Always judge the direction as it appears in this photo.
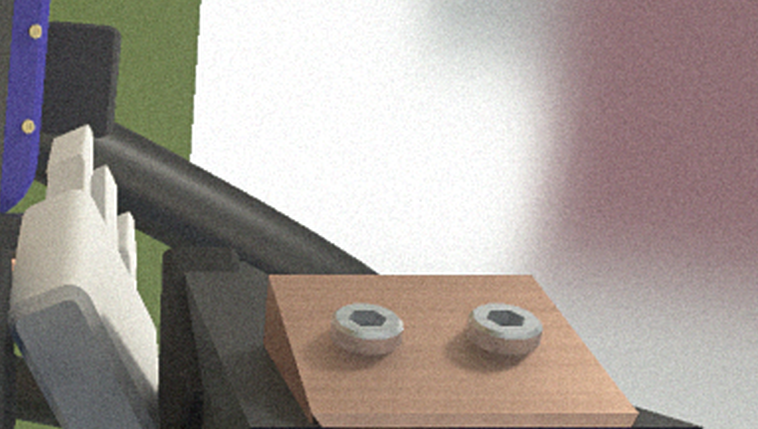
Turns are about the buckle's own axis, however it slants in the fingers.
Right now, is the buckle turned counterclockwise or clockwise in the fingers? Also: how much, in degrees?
counterclockwise, 24°
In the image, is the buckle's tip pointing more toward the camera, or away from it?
away
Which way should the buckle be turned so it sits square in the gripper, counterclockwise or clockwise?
clockwise
